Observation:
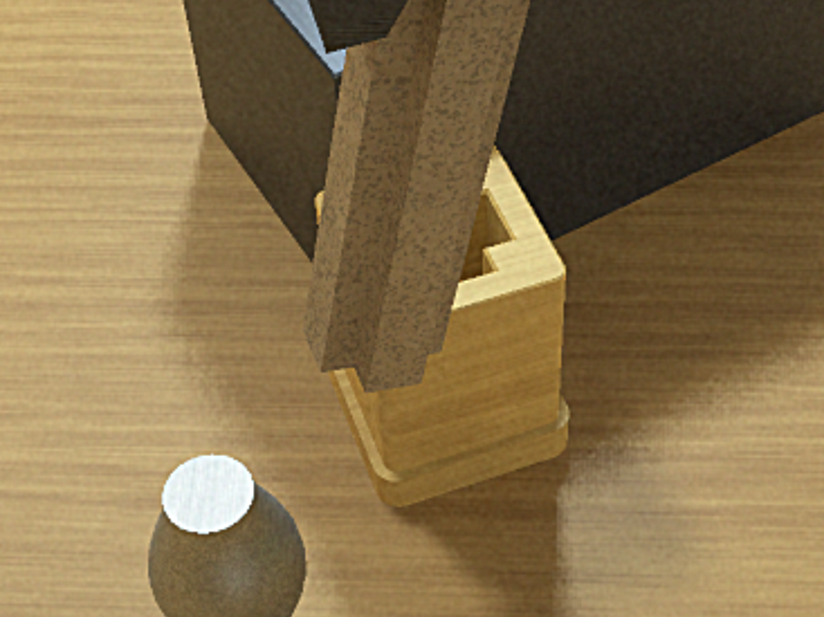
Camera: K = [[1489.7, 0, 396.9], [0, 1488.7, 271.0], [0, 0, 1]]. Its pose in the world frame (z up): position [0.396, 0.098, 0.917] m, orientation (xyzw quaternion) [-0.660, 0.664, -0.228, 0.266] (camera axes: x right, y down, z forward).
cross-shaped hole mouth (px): (437, 232)
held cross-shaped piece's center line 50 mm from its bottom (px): (423, 91)
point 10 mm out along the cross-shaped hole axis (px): (435, 192)
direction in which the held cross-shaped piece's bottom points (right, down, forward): [-0.15, 0.71, 0.69]
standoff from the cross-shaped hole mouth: 4 mm
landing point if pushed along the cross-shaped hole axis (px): (373, 358)
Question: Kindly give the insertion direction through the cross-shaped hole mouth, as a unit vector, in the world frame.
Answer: [0.00, 0.00, -1.00]
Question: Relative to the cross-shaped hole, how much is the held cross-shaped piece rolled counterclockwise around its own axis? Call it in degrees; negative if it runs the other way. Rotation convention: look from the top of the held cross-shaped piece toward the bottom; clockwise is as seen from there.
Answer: 0
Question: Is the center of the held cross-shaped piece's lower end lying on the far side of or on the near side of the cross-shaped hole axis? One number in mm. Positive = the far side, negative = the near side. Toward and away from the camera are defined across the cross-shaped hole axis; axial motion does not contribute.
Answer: -26
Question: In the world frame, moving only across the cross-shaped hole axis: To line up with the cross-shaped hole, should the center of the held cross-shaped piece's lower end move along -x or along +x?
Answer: +x
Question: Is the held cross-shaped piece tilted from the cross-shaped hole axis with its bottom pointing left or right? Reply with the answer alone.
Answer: left
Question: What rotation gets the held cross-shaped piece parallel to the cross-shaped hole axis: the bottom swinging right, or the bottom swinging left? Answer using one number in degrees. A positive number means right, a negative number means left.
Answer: 12
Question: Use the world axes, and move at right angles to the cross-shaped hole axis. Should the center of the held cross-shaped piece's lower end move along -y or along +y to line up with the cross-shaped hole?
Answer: -y
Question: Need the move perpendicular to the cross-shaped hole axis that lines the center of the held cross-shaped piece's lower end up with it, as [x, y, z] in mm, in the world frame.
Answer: [27.1, -10.3, 0.0]
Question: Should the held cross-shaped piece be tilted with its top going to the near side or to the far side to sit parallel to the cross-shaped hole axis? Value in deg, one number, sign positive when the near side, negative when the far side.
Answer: 4
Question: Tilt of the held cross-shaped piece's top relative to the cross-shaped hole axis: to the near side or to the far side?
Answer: far side
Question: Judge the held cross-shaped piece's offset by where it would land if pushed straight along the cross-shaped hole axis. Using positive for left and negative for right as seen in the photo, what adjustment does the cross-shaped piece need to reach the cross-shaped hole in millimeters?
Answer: -12 mm
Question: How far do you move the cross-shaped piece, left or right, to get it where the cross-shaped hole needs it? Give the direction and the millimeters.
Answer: 12 mm right
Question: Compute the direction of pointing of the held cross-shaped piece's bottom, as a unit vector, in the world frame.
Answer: [-0.09, 0.20, -0.98]
